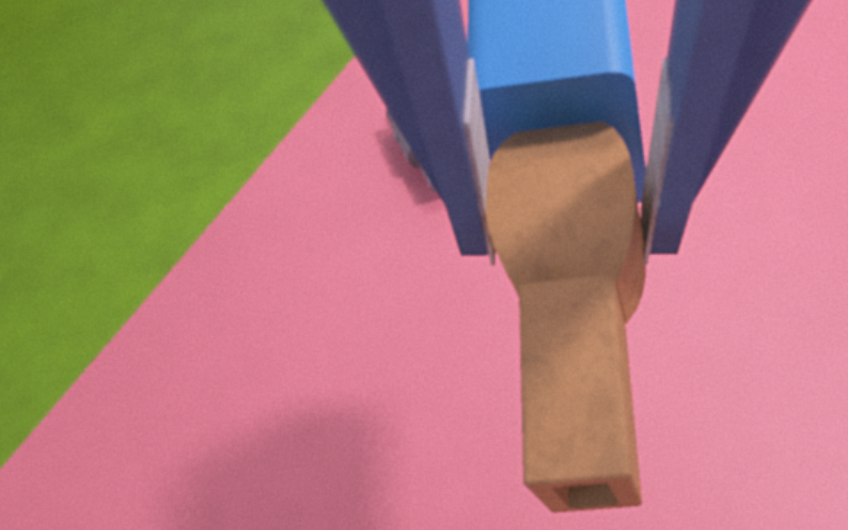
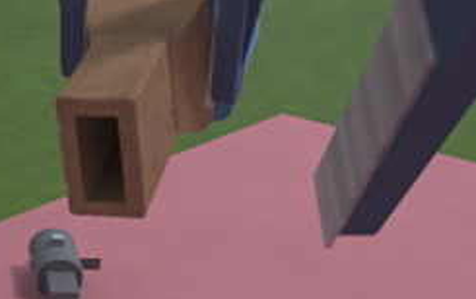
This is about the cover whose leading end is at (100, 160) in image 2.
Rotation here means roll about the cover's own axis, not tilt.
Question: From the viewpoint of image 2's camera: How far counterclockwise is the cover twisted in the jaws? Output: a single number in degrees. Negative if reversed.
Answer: 8
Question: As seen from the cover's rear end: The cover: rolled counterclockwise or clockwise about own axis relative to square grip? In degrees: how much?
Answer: clockwise, 8°
